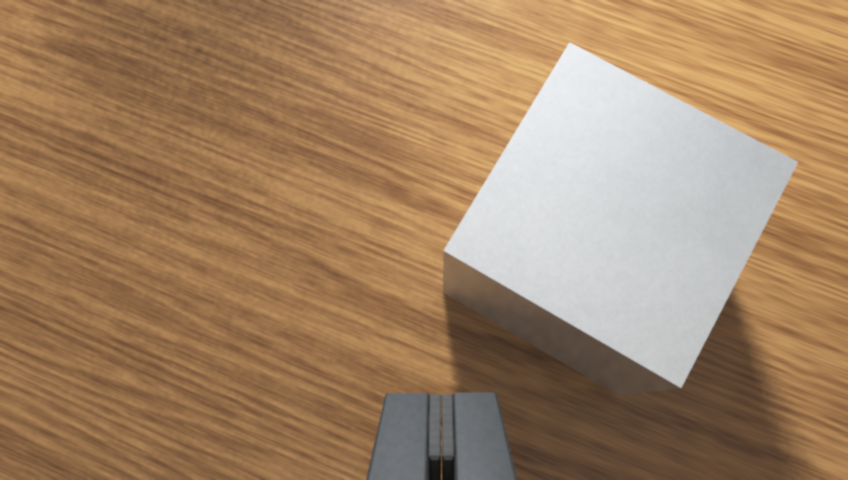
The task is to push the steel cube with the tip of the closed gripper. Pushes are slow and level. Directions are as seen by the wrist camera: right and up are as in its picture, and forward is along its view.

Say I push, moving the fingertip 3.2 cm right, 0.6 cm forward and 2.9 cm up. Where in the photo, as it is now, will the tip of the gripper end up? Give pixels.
(598, 291)

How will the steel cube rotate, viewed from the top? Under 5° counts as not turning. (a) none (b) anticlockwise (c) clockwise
b
